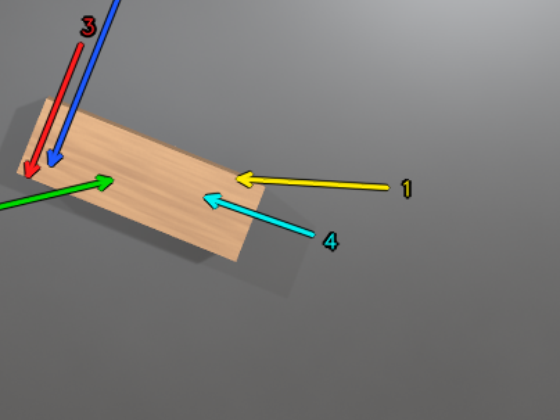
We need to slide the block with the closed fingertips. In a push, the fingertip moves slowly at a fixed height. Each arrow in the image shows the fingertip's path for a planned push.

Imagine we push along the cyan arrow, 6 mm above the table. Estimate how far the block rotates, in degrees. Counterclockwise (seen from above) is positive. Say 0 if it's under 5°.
0
